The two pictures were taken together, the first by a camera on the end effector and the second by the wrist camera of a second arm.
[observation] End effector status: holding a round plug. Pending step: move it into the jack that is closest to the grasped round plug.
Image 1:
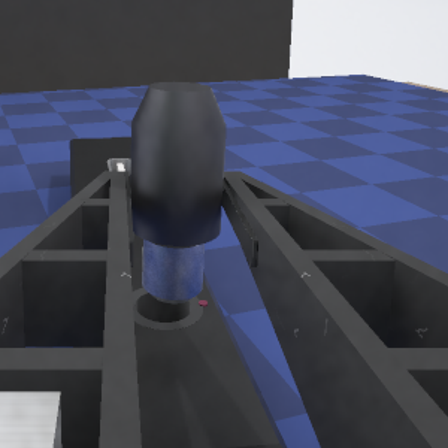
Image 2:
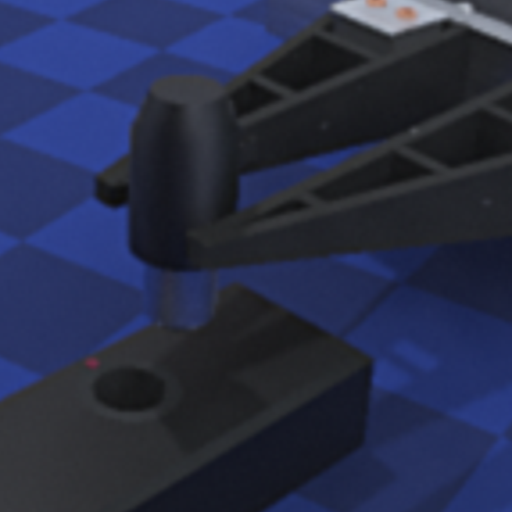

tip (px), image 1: (171, 292)
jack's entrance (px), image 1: (163, 306)
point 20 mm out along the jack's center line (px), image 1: (164, 221)
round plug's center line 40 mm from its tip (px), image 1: (179, 94)
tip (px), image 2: (178, 317)
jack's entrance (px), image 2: (129, 389)
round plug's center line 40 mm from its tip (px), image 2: (187, 97)
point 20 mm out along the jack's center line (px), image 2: (134, 285)
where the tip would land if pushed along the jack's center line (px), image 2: (175, 366)
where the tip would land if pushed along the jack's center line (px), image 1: (170, 335)
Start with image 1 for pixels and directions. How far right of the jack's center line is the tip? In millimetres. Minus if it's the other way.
2
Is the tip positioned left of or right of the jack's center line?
right
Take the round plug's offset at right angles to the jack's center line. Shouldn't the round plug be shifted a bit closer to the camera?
No
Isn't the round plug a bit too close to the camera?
Yes
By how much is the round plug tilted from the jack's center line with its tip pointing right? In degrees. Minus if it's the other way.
-1
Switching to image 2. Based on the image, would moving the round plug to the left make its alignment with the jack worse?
No
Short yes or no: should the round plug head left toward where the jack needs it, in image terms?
Yes
